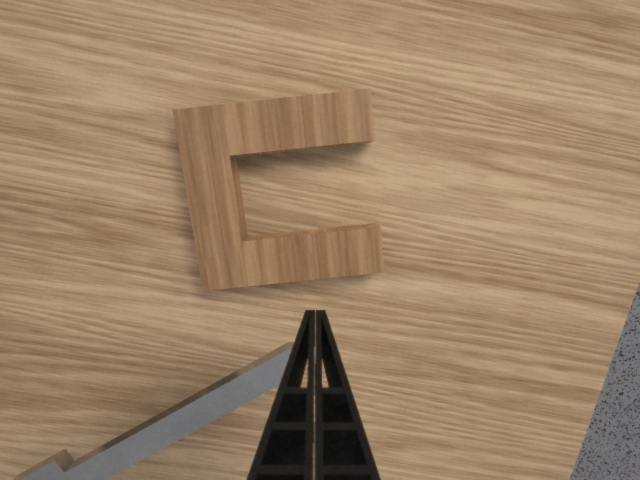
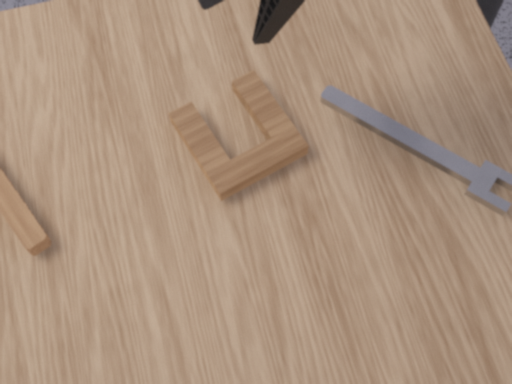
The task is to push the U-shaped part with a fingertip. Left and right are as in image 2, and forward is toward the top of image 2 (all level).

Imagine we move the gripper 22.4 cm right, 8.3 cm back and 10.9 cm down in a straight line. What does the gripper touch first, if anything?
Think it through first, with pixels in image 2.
Path of the gripper's tip: [260, 41] to [496, 182]
Height above the table: 11.3 cm to 0.4 cm
After 24.1 cm, a finger hits the wrench at [483, 168].
Answer: The wrench
